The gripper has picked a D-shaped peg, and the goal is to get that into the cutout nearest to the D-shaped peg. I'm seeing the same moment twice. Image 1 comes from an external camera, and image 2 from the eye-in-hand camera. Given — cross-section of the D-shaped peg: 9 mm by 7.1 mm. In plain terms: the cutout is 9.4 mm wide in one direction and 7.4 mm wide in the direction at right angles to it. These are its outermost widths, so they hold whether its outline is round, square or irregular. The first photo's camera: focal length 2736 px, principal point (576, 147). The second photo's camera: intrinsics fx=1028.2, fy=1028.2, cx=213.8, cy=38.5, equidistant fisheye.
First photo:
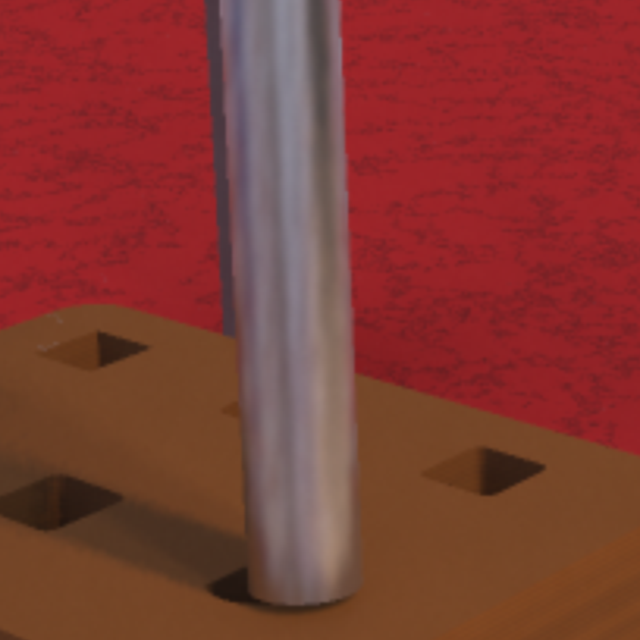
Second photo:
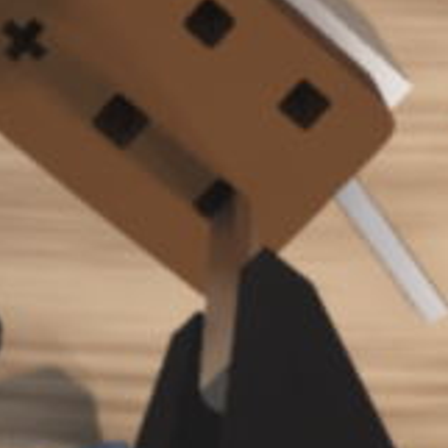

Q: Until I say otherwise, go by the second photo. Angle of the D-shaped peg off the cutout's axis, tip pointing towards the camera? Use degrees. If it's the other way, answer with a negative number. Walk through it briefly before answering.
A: If it were straight, the D-shaped peg would be seen about 23° from end-on
It's seen about 17° from end-on
Its rear end leans 23 - 17 = 6° closer to the camera, so its tip points farther from the camera
Final answer: -6
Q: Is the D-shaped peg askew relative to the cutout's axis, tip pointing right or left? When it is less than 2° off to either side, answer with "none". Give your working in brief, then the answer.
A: Tip at (232, 213)
50 mm back along its center line: (232, 304)
If it were straight, that would be at (233, 335)
The difference has a component of 1.1 px left
At about 6.35 px/mm, that's 1.1 / 6.35 = 0.2 mm
Its rear end leans asin(0.2 / 50) = 0° that way
Final answer: none
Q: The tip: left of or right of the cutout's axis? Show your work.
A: Tip at (232, 213), cutout at (214, 199)
Gap along the axis ≈ 0.6 mm
Pushed straight in, it lands at (232, 212)
Its miss has a component of 17.2 px right
Scale that way ≈ 4.92 px/mm
Offset = 17.2 / 4.92 = 3.5 mm
Final answer: Right
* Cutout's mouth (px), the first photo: (263, 578)
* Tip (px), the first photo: (305, 585)
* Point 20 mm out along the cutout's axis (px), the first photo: (250, 340)
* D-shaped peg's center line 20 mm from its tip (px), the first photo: (294, 336)
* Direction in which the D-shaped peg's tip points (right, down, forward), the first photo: [0.03, 0.98, 0.17]
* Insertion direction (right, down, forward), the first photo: [0.02, 0.96, 0.28]
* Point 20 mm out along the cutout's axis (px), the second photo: (213, 239)
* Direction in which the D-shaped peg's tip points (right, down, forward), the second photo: [0.01, -0.12, 0.99]
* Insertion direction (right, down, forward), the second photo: [0.01, -0.23, 0.97]
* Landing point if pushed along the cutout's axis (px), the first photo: (305, 592)
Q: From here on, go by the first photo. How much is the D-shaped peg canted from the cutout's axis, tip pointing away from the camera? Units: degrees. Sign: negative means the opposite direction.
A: -6
